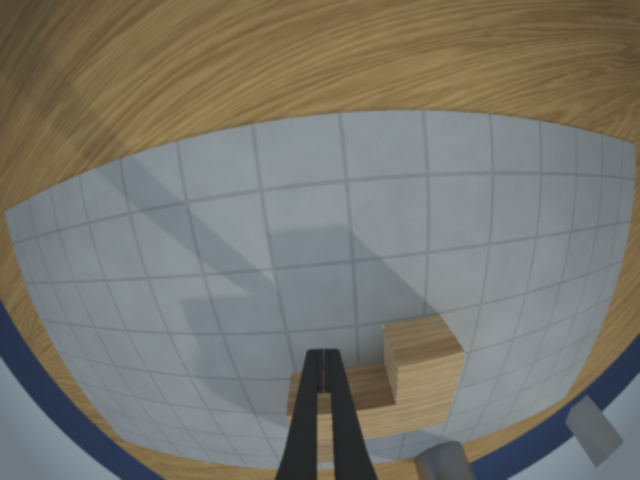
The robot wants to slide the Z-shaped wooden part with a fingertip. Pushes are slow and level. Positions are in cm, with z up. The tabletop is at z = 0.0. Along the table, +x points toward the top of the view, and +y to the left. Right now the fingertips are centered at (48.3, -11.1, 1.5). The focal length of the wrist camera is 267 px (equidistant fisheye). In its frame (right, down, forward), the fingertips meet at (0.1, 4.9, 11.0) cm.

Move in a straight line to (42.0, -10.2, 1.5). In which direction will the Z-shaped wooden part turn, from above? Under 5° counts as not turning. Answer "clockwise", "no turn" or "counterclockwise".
counterclockwise

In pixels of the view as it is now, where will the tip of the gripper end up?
(306, 427)

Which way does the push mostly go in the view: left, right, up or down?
down
